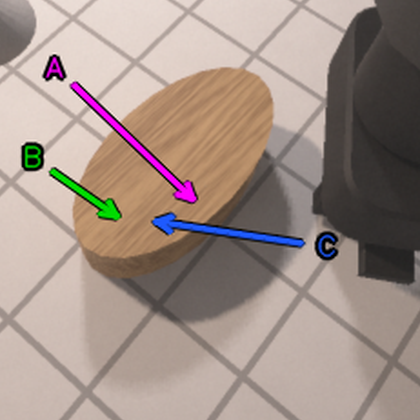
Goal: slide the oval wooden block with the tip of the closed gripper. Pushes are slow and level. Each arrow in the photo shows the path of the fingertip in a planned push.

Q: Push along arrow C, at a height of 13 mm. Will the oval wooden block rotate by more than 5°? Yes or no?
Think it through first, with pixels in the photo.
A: The push goes from [301, 243] to [156, 221].
In the photo, it goes mostly left.
The center of mass is at [176, 171]. Projected to the push's height, it's at [175, 175].
The push's line passes below the center of mass.
Pushing left, below the center of mass, turns it clockwise.
Answer: Yes
